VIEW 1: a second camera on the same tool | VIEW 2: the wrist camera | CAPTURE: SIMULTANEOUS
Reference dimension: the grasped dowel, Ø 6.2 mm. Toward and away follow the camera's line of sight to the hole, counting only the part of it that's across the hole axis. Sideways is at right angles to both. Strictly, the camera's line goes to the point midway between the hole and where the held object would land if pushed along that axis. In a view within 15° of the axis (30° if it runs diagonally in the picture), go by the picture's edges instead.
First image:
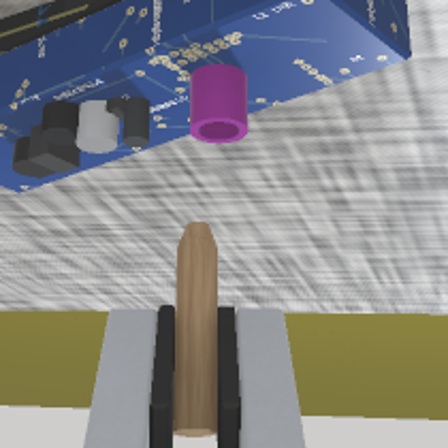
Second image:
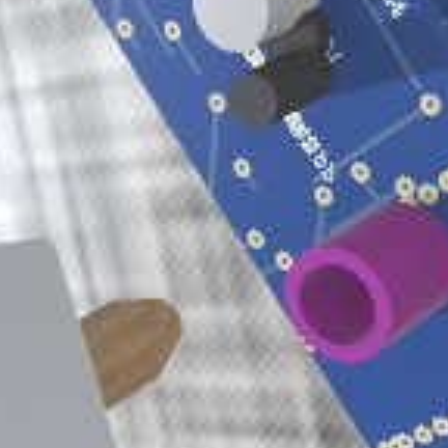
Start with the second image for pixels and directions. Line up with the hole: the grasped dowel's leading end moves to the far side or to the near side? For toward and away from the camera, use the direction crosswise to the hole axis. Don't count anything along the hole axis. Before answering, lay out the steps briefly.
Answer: The second image: tip at (162, 321), hole at (336, 305)
The first image: tip at (197, 225), hole at (218, 131)
Let g be the gap along the axis, d the offset away from the second image's camera, and s the offset downward in the second image
s ≈ -5.8 mm
In the second image it looks 10.2 mm out along the axis: 0.66 g + 0.75 d + 0.03 s = 10.2
In the first image it looks 14.5 mm out along the axis: 0.9 g + 0.33 d - 0.28 s = 14.5
Solving: g = 13.6 mm, d = 1.8 mm
Answer: Near side
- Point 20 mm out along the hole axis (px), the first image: (218, 254)
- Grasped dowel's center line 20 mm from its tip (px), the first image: (196, 355)
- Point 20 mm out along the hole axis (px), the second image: (166, 419)
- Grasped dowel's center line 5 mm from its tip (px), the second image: (117, 349)
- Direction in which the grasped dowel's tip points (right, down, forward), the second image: [0.71, -0.44, 0.55]
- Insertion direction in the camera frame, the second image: [0.71, -0.44, 0.55]
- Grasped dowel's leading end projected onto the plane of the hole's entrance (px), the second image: (276, 251)
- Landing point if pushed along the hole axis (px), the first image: (198, 145)
